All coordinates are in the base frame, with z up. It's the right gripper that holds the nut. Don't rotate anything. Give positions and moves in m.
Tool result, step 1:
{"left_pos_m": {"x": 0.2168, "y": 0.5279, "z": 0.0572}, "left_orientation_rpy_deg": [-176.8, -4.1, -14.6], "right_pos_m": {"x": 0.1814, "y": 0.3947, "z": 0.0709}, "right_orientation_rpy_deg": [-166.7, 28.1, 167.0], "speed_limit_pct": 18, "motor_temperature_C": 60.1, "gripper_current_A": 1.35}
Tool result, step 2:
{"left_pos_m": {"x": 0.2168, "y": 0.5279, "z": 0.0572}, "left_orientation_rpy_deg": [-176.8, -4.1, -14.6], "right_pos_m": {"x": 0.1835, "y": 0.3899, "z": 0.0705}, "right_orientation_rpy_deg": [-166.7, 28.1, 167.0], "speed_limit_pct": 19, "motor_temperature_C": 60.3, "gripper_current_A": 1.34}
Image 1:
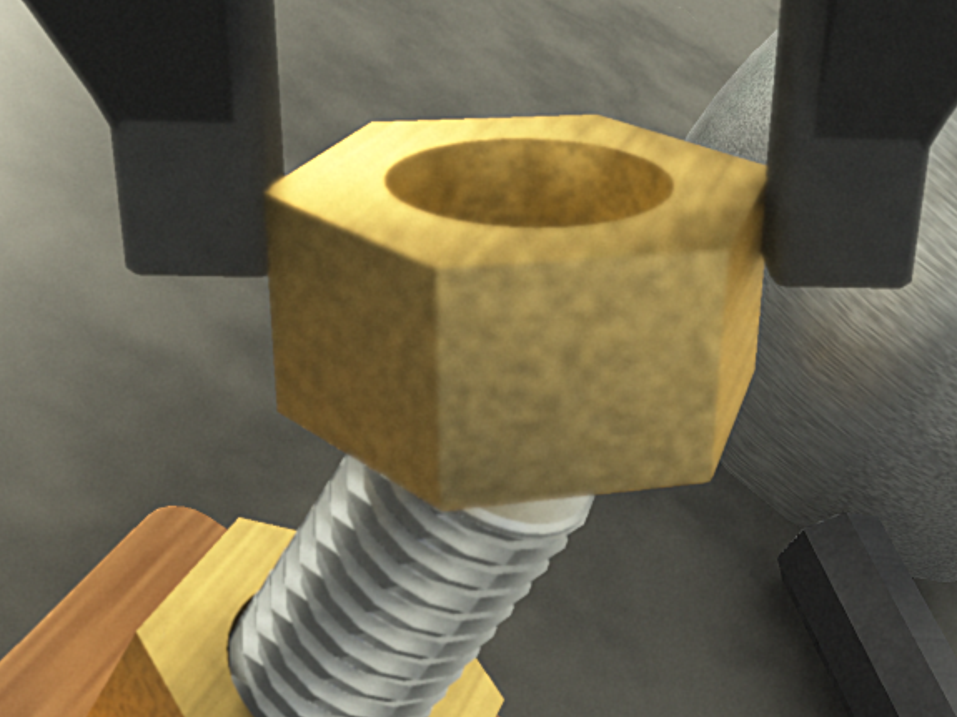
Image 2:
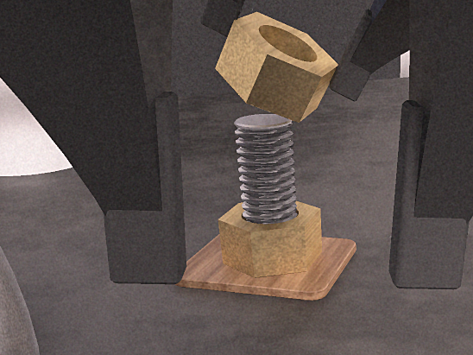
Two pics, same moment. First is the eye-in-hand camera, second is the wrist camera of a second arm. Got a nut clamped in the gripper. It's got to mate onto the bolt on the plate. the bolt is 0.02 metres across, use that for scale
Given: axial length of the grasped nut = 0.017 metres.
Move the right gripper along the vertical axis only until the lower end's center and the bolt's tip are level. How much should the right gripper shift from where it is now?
{"x": 0.0000, "y": 0.0000, "z": -0.0087}
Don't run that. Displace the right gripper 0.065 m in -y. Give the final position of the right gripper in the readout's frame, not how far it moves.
{"x": 0.1835, "y": 0.3249, "z": 0.0705}
